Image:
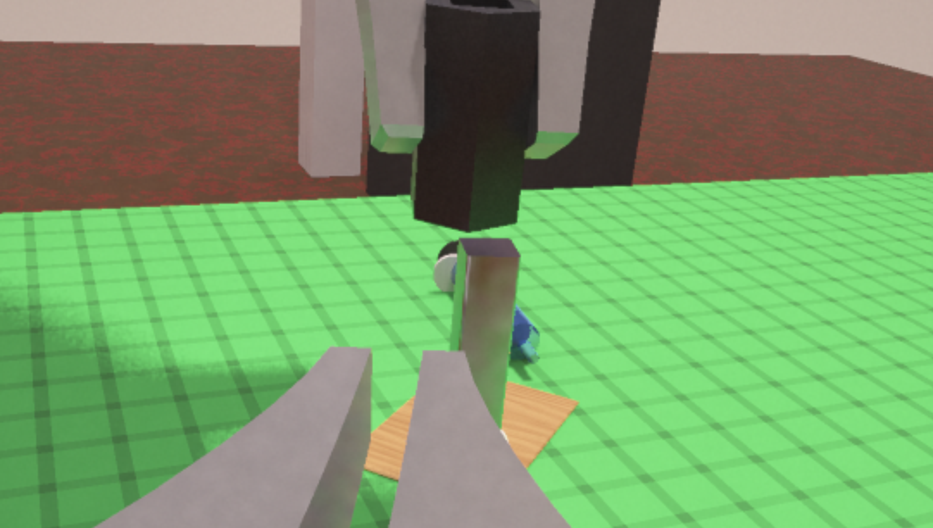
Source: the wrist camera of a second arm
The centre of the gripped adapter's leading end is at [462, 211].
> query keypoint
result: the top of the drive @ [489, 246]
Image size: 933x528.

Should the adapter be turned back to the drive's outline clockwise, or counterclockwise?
counterclockwise
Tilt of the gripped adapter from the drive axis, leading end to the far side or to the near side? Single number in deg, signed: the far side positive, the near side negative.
3
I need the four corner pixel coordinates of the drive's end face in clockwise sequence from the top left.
[458, 236], [510, 238], [522, 257], [467, 256]
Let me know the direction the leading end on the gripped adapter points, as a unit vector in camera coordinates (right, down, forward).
[-0.08, 0.89, 0.45]
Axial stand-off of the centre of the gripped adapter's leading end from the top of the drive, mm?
5 mm
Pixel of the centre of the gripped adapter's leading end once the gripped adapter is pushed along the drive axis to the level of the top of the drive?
[460, 239]
